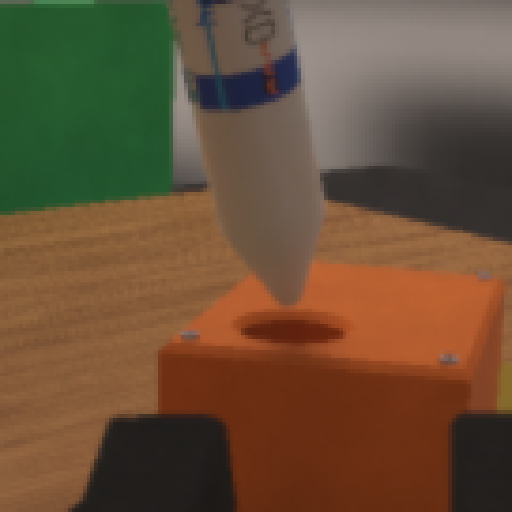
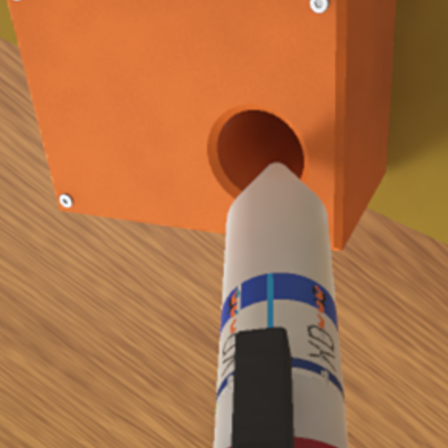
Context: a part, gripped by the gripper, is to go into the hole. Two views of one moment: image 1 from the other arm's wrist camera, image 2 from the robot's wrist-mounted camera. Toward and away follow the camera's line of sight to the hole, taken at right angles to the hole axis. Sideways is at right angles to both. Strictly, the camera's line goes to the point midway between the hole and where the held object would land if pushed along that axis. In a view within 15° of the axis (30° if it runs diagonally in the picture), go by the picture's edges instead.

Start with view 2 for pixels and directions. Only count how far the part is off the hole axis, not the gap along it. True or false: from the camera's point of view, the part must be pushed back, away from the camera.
True
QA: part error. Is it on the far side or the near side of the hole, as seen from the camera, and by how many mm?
Near side, 6.1 mm
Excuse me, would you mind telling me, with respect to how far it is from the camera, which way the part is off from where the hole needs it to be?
Too near the camera
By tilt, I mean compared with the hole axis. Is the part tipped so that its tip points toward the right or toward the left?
Its tip points toward the left.
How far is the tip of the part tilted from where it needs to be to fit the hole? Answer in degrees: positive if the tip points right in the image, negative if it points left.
-20°
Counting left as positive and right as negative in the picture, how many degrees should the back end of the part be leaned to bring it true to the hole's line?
20°
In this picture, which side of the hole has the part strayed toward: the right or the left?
It has strayed toward the right.
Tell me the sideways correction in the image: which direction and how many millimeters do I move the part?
Left, 6.0 mm
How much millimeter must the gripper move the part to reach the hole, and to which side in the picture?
6.0 mm to the left
